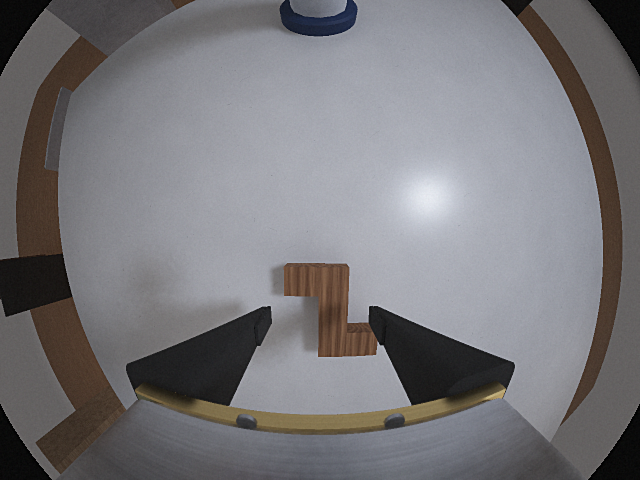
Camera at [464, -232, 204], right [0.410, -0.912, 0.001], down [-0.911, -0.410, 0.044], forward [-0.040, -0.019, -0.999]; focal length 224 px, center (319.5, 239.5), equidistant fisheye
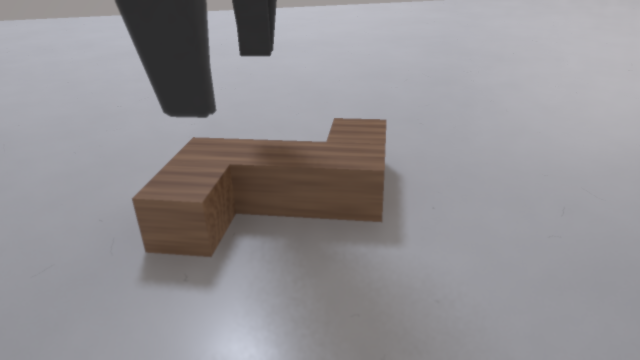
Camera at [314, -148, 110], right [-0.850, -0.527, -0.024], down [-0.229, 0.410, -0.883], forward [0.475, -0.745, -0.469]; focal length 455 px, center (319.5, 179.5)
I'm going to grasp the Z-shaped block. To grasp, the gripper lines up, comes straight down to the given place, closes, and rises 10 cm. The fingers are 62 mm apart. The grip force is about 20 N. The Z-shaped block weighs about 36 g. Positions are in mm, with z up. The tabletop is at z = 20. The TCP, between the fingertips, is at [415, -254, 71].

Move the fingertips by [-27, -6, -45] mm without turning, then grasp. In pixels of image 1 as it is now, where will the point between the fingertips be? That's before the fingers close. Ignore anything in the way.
[312, 325]

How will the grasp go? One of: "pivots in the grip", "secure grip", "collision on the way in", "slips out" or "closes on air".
collision on the way in

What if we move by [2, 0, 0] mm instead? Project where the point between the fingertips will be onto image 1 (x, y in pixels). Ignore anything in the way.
[321, 313]

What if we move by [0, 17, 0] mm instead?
[295, 305]

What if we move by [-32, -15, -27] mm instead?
[321, 343]

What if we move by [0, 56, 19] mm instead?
[228, 285]

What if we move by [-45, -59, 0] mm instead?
[367, 390]

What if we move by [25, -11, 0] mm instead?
[352, 287]

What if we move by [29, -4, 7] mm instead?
[346, 280]

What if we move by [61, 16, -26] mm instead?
[334, 218]
